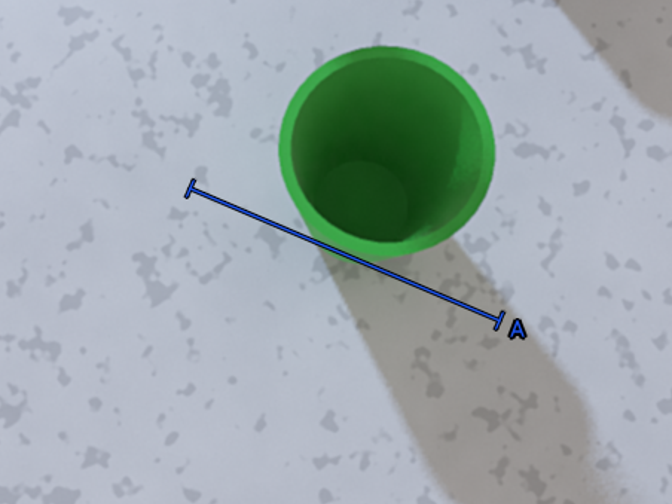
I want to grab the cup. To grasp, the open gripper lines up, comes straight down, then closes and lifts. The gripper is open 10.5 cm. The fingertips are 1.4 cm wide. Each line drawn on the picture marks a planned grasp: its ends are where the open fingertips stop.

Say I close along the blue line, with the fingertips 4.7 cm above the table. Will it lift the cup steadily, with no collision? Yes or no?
No
